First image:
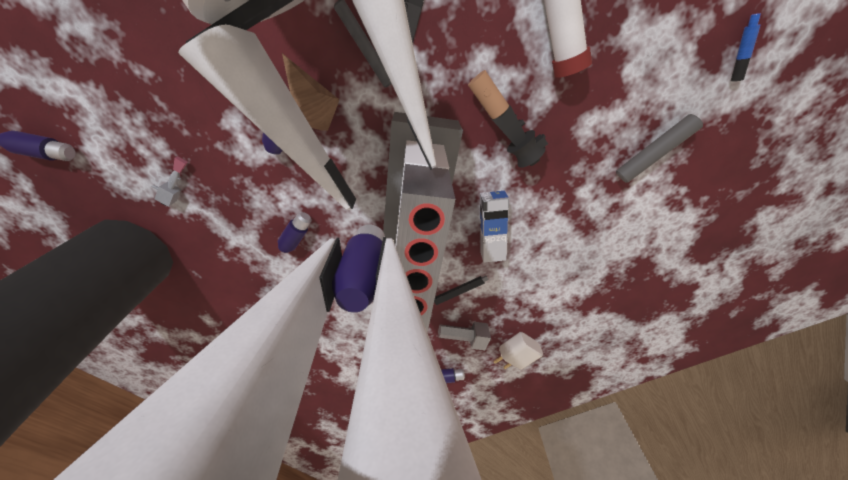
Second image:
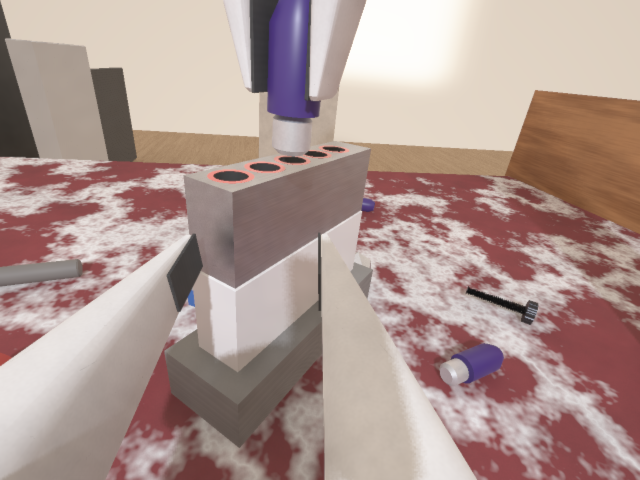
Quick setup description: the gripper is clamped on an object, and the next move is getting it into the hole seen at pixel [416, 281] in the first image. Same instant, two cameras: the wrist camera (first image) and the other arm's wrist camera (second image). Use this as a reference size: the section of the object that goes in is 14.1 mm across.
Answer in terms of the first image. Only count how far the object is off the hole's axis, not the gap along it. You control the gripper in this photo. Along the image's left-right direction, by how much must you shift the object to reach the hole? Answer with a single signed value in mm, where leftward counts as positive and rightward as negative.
-26.9 mm

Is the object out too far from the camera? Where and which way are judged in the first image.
No

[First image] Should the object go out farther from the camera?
Yes

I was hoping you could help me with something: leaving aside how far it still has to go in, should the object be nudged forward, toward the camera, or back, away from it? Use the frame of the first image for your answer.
back
